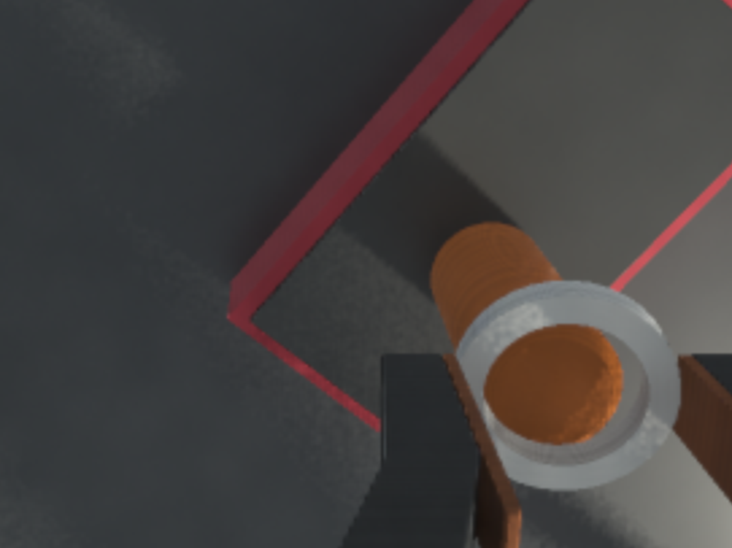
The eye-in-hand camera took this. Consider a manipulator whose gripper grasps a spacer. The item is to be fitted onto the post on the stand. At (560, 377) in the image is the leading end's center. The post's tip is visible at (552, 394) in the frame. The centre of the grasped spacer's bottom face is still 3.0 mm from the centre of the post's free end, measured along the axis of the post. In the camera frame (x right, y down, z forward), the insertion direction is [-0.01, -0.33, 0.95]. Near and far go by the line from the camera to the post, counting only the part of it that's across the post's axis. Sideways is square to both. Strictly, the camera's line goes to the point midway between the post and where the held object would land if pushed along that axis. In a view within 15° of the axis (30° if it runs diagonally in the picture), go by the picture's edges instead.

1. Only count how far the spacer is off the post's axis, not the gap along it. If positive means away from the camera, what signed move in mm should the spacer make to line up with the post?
+3.4 mm
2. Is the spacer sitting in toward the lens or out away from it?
in
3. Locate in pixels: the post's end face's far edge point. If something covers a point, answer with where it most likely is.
(578, 439)
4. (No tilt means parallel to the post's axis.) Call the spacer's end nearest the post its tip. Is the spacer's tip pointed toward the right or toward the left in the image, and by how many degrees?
Toward the right, 8°
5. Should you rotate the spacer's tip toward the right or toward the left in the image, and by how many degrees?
Toward the left, 8°
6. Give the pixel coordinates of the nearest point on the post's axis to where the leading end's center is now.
(558, 404)
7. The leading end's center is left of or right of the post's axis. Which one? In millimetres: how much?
right, 2.0 mm
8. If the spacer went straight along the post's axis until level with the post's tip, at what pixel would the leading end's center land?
(554, 367)
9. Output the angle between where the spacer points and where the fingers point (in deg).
9°
